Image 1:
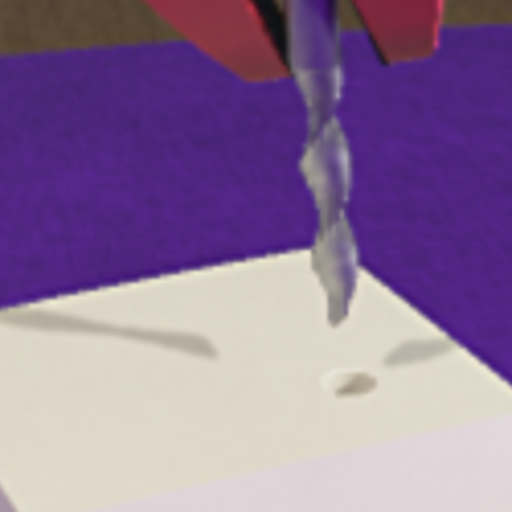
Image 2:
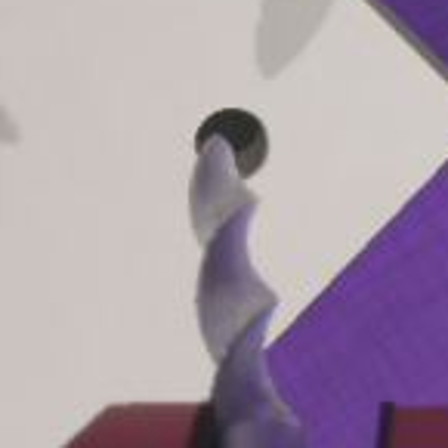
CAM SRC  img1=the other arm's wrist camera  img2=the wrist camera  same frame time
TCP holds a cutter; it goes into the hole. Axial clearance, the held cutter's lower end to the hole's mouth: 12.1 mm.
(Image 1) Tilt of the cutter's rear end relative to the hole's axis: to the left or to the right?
left
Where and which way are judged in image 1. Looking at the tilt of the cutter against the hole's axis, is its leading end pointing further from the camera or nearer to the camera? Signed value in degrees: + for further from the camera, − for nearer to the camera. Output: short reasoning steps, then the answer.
If it were straight, the cutter would be seen about 66° from end-on
It's seen about 48° from end-on
Its rear end leans 66 - 48 = 18° nearer to the camera, so its leading end points further from the camera
Final answer: 18
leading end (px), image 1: [338, 311]
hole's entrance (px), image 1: [348, 382]
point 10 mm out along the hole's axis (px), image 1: [348, 323]
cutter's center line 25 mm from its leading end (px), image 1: [327, 182]
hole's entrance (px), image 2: [231, 144]
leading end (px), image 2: [219, 164]
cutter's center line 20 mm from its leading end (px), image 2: [232, 264]
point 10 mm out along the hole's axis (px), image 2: [233, 157]
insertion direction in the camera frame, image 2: [-0.22, -0.09, 0.97]
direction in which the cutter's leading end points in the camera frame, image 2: [-0.25, -0.39, 0.88]
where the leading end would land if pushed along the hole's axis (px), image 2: [218, 148]
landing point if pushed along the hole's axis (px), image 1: [338, 381]
